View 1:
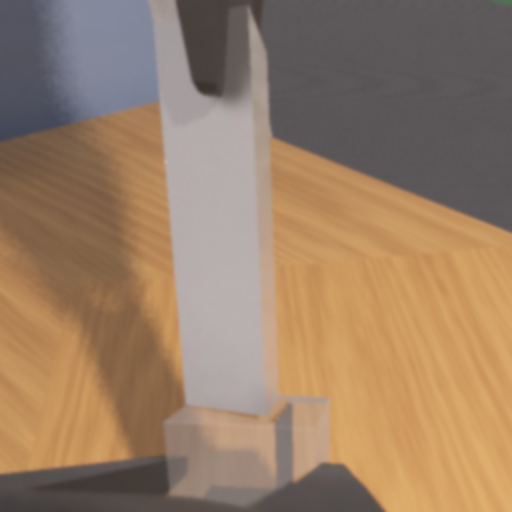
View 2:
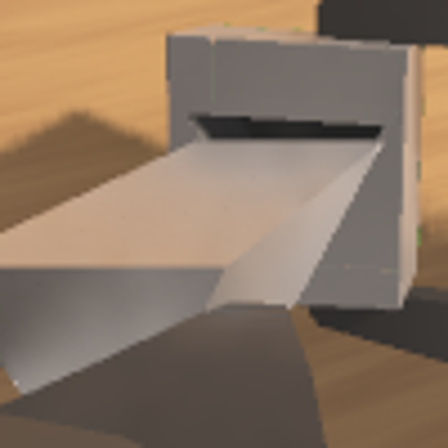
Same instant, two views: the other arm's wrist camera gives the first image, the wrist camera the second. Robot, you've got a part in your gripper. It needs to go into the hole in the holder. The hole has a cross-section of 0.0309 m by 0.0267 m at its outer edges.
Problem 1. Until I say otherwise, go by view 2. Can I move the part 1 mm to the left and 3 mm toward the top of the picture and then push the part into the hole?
No. Swing the part's back end 4 deg to the right, pivoting on its tip. Turn it 4 deg clockwise, as seen from its back end. Then make that move, and push it straight in.
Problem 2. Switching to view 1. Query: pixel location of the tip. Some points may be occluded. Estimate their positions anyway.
(244, 405)
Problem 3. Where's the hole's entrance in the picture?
(254, 407)
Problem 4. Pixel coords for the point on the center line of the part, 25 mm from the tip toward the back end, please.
(239, 320)
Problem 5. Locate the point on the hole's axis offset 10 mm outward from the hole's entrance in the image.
(253, 375)
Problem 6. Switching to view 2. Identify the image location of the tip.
(292, 195)
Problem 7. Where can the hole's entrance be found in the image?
(285, 176)
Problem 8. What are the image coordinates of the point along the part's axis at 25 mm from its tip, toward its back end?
(254, 223)
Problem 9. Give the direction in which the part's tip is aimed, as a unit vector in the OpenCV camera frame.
[0.02, -0.26, 0.97]
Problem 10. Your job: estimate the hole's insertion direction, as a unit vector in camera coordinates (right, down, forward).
[-0.04, -0.24, 0.97]
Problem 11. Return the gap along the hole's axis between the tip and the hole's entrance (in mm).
1
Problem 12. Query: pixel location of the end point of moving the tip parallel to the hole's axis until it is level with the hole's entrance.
(293, 194)
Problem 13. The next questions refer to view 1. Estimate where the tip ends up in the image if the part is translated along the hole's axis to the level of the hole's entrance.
(244, 408)
